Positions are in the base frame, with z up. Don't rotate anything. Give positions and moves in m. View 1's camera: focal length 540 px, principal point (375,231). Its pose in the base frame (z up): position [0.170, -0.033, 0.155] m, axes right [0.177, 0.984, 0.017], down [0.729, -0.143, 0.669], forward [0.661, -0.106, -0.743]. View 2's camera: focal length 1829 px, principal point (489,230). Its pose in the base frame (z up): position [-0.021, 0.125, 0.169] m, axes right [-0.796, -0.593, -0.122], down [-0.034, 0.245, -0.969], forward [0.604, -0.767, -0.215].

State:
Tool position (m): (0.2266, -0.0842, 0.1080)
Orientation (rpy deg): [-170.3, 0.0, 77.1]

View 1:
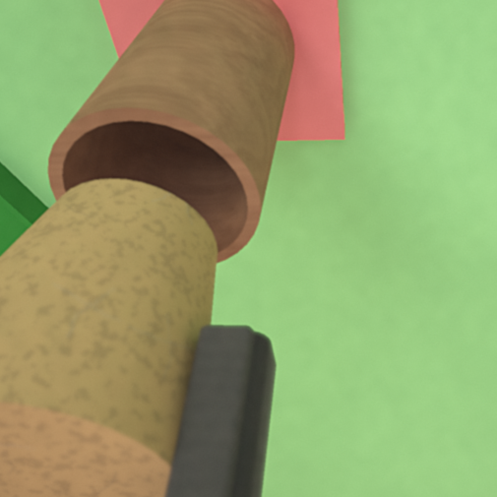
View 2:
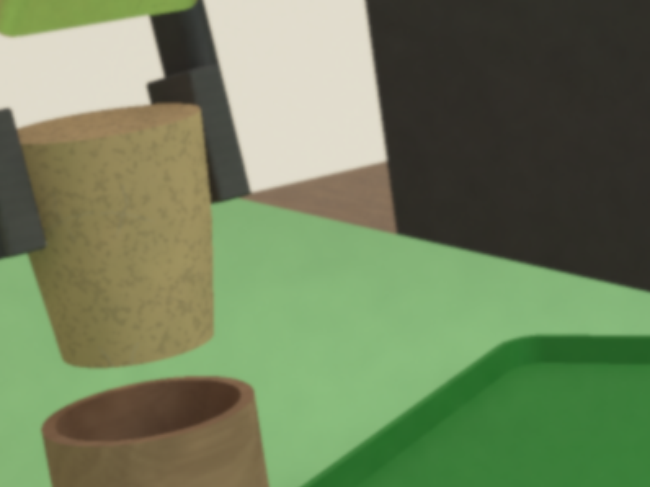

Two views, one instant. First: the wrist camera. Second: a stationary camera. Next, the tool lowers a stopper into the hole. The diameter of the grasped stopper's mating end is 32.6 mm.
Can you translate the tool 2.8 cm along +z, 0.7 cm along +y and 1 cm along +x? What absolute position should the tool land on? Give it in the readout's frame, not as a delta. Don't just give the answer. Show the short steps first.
Now at (0.2266, -0.0842, 0.1080)
Move by (0.0100, 0.0070, 0.0280)
x: 0.2266 + 0.0100 = 0.2366
y: -0.0842 + 0.0070 = -0.0772
z: 0.1080 + 0.0280 = 0.1360
Answer: (0.2366, -0.0772, 0.1360)
